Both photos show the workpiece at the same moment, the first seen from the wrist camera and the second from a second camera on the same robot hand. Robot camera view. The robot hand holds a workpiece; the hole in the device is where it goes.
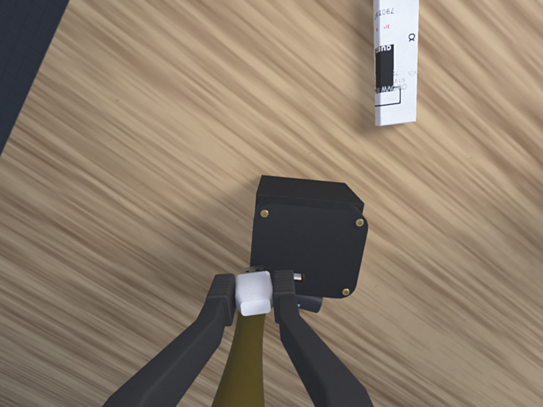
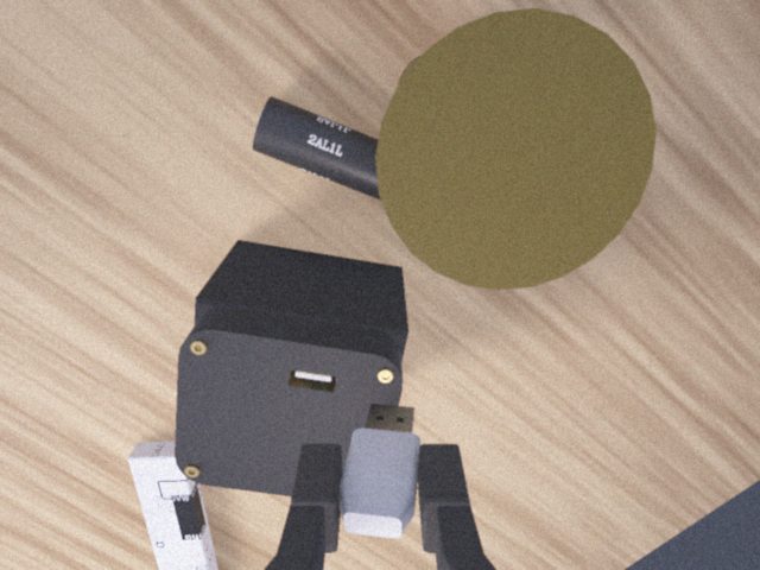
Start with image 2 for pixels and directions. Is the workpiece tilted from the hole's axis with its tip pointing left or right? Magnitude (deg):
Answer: Right, 7.5°
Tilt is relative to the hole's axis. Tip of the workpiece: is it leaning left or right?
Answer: Right.
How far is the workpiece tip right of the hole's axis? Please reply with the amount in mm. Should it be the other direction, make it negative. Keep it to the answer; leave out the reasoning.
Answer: 22
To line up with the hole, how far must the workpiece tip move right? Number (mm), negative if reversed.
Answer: -22
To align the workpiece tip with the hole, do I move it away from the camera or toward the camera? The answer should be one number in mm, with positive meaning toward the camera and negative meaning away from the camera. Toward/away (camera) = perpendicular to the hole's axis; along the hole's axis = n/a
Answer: 6
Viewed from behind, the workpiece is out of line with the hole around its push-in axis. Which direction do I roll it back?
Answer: Clockwise
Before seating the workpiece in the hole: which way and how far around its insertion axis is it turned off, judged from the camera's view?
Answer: counterclockwise 10.1°
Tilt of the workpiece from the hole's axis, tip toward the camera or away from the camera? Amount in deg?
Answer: Toward, 5.5°
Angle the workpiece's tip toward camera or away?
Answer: away
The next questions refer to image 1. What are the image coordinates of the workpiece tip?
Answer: x=252, y=270
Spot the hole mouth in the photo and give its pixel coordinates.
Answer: x=292, y=277
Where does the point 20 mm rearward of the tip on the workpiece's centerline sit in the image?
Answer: x=254, y=288
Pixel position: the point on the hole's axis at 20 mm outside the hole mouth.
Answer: x=294, y=299
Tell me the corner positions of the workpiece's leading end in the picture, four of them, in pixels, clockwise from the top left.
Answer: x=241, y=267, x=263, y=264, x=263, y=272, x=242, y=275
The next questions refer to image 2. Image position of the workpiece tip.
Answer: x=392, y=411
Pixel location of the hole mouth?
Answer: x=312, y=381
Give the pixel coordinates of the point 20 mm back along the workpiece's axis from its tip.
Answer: x=382, y=466
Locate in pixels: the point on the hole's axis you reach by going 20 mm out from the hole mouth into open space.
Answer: x=302, y=428
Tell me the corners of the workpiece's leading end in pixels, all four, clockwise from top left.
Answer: x=370, y=402, x=414, y=406, x=414, y=419, x=370, y=415
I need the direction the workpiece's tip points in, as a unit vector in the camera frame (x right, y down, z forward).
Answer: [0.14, -0.47, 0.87]
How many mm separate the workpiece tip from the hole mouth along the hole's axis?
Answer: 3 mm
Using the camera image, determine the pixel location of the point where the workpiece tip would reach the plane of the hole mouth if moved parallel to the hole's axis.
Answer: x=392, y=404
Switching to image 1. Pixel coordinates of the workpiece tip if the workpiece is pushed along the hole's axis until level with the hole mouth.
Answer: x=252, y=267
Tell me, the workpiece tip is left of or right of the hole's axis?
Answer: Left
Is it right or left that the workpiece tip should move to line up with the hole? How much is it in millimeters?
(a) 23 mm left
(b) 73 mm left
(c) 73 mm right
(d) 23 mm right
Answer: d
